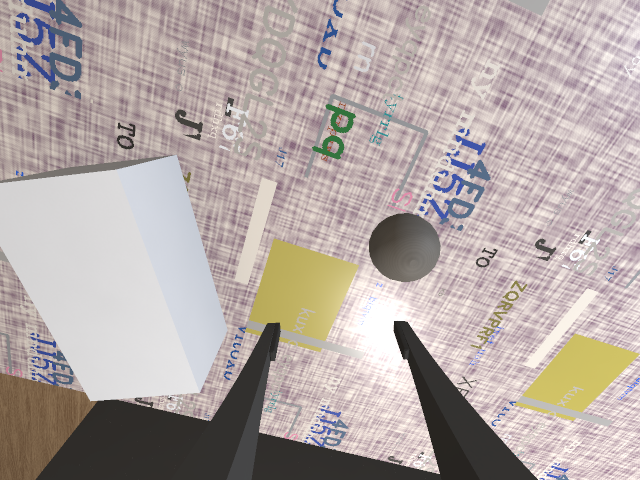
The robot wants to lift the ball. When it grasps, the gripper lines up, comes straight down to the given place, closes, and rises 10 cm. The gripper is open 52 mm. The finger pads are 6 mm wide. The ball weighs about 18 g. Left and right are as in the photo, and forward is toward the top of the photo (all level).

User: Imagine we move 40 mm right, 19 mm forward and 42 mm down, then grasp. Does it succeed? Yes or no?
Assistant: Yes

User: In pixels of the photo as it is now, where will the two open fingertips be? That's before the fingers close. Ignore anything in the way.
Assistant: (359, 251) and (450, 249)

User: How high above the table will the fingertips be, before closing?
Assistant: 21 mm

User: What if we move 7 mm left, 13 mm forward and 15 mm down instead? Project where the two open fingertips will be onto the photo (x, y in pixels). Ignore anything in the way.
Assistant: (269, 285) and (375, 283)

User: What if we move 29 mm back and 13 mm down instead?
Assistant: (286, 354) and (382, 353)

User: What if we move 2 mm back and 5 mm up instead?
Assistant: (279, 336) and (395, 335)

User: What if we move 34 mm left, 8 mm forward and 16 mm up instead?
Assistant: (189, 335) and (318, 333)

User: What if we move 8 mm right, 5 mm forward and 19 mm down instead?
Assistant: (300, 294) and (401, 292)

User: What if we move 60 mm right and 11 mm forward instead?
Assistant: (413, 306) and (530, 304)

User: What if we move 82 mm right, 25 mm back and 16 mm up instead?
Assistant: (464, 397) and (583, 395)
